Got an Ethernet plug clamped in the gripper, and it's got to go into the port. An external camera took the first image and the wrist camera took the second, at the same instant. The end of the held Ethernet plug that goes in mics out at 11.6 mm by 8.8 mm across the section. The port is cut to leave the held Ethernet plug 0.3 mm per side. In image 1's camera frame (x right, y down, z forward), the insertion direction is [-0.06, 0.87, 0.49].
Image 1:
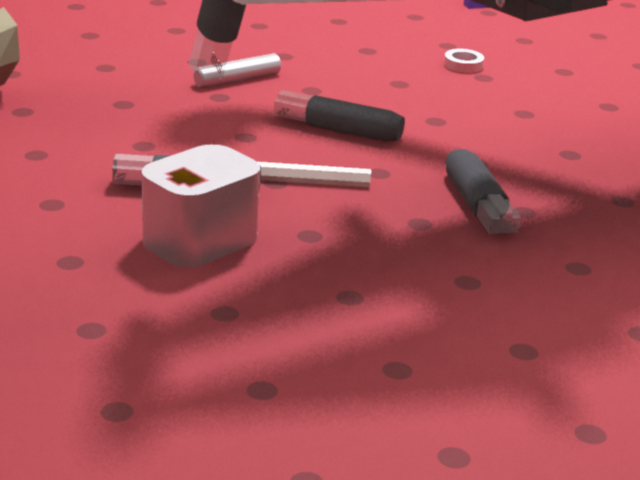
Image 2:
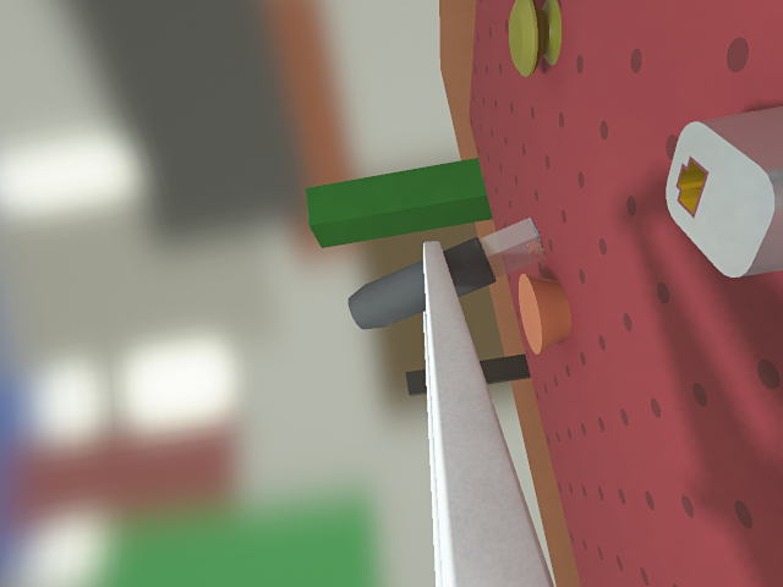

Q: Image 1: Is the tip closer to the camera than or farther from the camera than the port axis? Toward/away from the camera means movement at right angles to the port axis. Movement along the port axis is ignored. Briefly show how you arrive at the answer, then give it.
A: Image 1: tip at (206, 69), port at (186, 177)
Image 2: tip at (538, 237), port at (692, 187)
Let g be the gap along the axis, d the offset away from image 1's camera, and s the offset to the right in image 1
s ≈ 6.1 mm
In image 1 it looks 35.6 mm out along the axis: 0.89 g + 0.45 d = 35.6
In image 2 it looks 36.5 mm out along the axis: 0.87 g - 0.49 d - 0.11 s = 36.5
Solving: g = 41.3 mm, d = -2.5 mm
Answer: Closer

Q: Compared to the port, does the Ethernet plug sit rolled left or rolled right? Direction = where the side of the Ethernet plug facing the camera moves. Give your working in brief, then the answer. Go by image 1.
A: Across its tip, its midline runs from (194, 70) to (217, 68)
Matched to the port, that would run from (196, 72) to (216, 66)
So it's rolled about 14° left
Answer: Left

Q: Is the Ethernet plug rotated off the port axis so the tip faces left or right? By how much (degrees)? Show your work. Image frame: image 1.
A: Tip at (206, 69)
20 mm back along its center line: (220, 18)
If it were straight, that would be at (207, 11)
The difference has a component of 12.9 px right
At about 3.12 px/mm, that's 12.9 / 3.12 = 4.1 mm
Its rear end leans asin(4.1 / 20) = 12° that way, so its tip points left
Answer: 12° left

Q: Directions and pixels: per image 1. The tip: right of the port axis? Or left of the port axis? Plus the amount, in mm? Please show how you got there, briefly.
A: Tip at (206, 69), port at (186, 177)
Gap along the axis ≈ 41.3 mm
Pushed straight in, it lands at (204, 181)
Its miss has a component of 17.6 px right
Scale that way ≈ 2.89 px/mm
Offset = 17.6 / 2.89 = 6.1 mm
Answer: 6.1 mm right

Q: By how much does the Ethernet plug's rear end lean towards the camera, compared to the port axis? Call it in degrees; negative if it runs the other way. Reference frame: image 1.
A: 11
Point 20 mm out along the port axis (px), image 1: (187, 124)
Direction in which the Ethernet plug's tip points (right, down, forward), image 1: [-0.28, 0.74, 0.61]
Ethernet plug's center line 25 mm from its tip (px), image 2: (454, 272)
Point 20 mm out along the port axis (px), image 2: (616, 200)
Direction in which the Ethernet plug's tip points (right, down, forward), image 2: [0.90, -0.38, -0.21]
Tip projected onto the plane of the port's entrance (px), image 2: (691, 212)

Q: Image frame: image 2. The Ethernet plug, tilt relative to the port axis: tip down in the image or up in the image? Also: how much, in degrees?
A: 14° up

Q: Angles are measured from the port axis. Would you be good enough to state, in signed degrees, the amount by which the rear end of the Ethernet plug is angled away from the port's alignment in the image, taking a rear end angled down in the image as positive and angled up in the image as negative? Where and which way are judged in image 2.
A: +14°

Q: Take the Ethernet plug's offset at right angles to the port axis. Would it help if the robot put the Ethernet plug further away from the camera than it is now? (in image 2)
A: No

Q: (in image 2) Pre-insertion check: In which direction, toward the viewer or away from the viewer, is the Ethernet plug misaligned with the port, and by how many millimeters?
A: Away from the viewer, 1.6 mm
